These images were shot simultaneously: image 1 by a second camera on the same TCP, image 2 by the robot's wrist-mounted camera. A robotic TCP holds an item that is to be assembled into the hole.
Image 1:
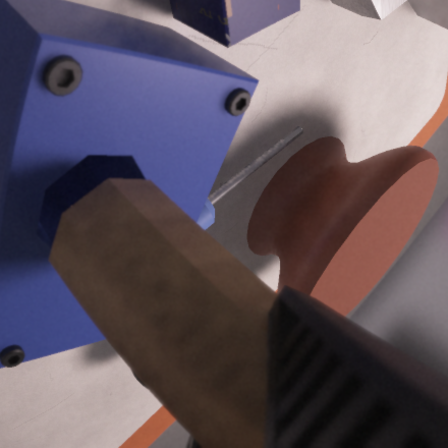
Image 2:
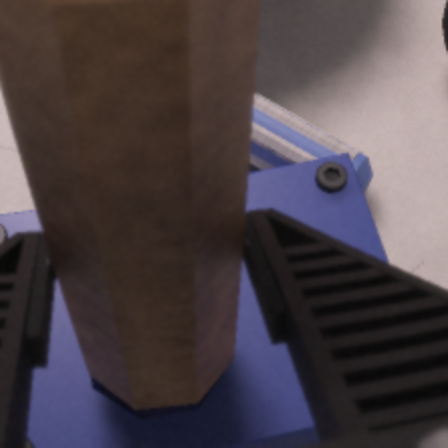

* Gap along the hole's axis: 0.63 cm
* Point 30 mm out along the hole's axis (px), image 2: [148, 286]
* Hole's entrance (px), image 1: [95, 208]
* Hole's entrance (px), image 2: [156, 350]
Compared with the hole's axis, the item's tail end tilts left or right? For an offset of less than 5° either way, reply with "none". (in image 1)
none
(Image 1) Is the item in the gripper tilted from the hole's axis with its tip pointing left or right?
Left
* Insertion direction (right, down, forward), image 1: [-0.72, -0.52, 0.46]
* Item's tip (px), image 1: [106, 230]
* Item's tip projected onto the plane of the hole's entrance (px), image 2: [160, 354]
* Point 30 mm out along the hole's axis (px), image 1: [185, 315]
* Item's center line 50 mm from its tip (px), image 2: [140, 189]
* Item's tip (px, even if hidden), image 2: [158, 342]
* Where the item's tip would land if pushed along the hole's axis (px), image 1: [91, 210]
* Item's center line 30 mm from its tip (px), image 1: [212, 343]
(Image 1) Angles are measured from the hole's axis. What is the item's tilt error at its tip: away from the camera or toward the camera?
The tip is off by 2° toward the camera.
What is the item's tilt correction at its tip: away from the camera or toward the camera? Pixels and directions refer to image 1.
The tip needs 2° away from the camera.
